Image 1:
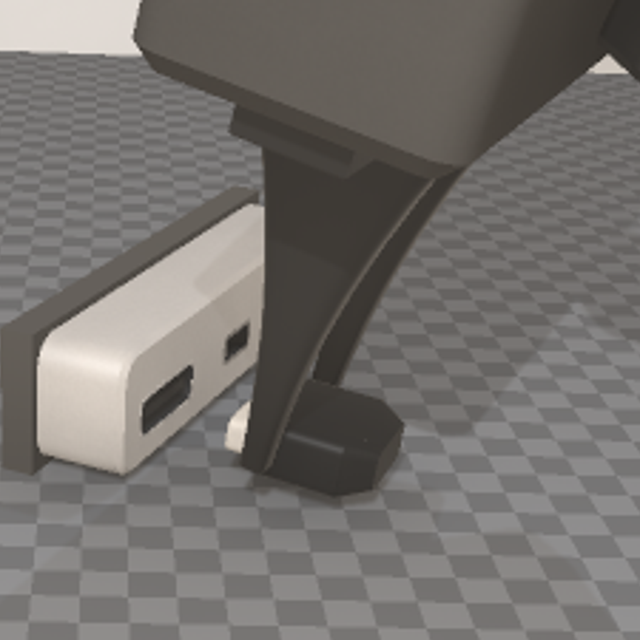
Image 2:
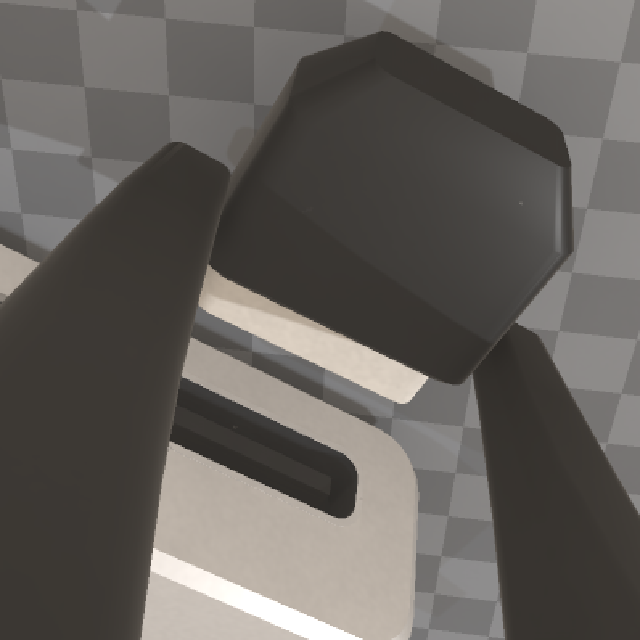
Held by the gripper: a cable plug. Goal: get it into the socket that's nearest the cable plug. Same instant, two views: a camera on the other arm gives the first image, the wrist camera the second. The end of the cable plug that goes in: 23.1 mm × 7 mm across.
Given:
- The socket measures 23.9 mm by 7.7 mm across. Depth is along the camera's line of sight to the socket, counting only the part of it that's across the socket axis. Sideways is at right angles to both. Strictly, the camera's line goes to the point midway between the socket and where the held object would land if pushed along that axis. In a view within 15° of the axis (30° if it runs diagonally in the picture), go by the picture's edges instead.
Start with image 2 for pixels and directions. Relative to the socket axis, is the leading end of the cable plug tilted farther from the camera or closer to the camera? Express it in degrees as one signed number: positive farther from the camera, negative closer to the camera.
-3
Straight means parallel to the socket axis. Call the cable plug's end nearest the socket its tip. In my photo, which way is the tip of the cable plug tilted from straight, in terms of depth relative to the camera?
Toward the camera
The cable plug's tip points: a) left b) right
b
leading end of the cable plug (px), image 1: (247, 414)
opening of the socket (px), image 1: (167, 399)
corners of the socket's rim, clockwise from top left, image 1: (141, 402), (193, 361), (191, 395), (140, 438)
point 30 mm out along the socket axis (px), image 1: (308, 432)
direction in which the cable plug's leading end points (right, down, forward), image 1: [-0.91, -0.29, 0.29]
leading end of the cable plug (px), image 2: (306, 334)
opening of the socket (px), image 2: (257, 446)
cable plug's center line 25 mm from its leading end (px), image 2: (445, 137)
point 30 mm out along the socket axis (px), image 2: (414, 262)
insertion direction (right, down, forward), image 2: [-0.51, 0.72, 0.47]
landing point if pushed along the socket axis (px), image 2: (230, 426)
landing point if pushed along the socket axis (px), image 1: (174, 397)
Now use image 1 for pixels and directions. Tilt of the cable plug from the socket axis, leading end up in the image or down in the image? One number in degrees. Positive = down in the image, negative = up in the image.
-3
